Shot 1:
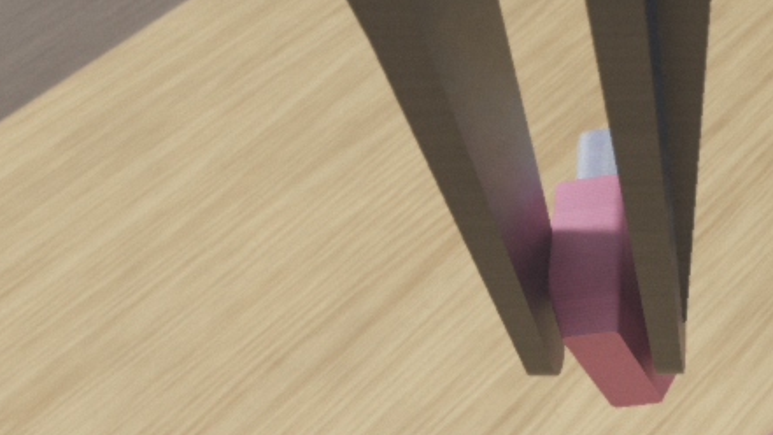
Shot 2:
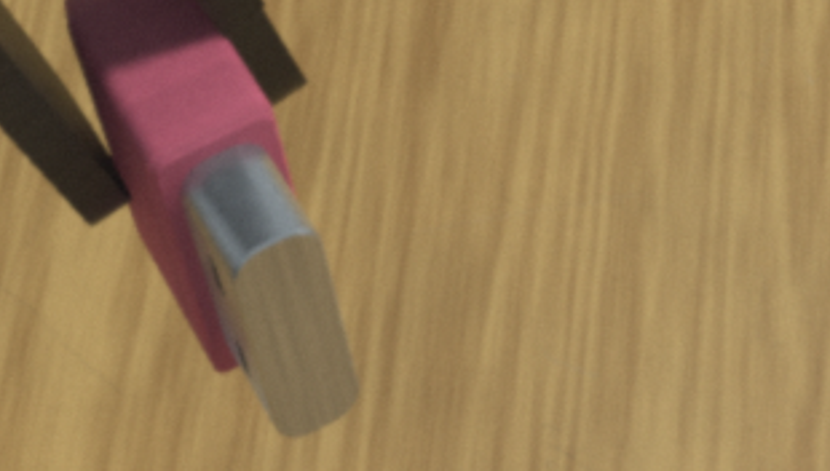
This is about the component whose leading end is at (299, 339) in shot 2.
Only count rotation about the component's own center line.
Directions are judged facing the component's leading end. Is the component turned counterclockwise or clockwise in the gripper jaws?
clockwise

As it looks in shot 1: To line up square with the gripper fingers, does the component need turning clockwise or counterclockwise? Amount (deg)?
clockwise, 12°

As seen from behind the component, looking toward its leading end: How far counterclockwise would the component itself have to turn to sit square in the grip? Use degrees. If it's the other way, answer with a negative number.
-12

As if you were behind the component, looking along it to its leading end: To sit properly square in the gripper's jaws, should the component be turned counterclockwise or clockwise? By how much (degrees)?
clockwise, 12°
